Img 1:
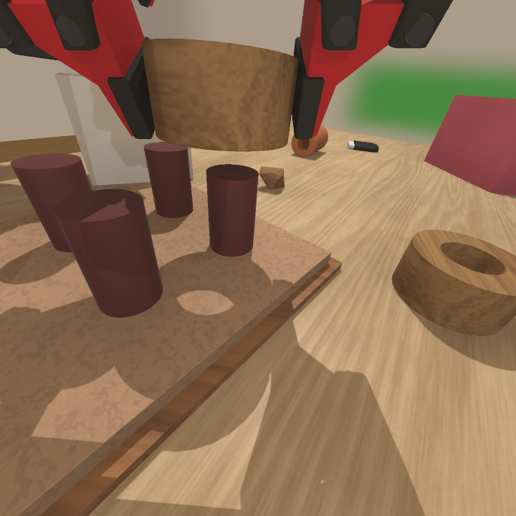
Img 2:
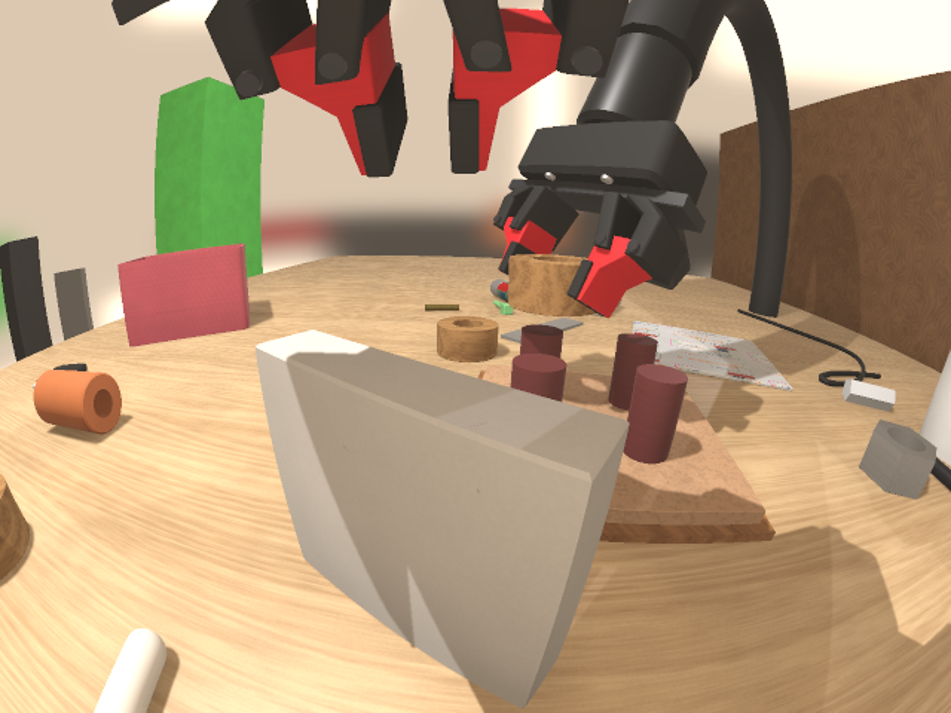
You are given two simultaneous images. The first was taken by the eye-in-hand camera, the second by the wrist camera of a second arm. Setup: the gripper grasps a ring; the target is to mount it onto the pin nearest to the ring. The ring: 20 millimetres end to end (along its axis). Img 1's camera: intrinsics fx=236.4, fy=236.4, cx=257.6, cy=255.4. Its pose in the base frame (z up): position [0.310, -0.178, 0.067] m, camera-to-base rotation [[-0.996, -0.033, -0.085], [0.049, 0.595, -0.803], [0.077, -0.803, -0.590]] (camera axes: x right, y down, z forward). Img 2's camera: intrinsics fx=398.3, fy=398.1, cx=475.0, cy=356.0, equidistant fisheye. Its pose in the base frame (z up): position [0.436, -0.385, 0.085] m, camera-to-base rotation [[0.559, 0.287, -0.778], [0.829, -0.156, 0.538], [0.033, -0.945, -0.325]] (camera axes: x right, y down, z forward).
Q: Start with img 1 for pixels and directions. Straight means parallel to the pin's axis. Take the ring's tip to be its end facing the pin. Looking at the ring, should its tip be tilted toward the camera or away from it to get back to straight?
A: away

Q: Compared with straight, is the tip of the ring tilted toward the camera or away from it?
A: The tip is tilted 2° toward the camera.

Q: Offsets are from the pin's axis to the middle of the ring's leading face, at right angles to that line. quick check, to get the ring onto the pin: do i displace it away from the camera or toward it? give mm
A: away from the camera, 3.1 mm
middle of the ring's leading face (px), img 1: (224, 137)
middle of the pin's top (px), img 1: (232, 171)
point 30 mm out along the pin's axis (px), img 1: (234, 64)
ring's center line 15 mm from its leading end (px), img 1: (223, 79)
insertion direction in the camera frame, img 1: [-0.08, 0.80, 0.59]
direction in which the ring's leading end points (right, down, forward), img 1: [-0.07, 0.82, 0.57]
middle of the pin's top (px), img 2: (542, 329)
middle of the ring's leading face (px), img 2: (554, 305)
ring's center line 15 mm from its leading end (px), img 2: (556, 271)
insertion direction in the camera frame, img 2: [-0.03, 0.95, 0.33]
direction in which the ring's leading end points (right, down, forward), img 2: [-0.01, 0.94, 0.34]
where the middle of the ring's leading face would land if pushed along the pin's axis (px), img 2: (551, 330)
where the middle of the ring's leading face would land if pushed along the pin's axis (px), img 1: (224, 174)
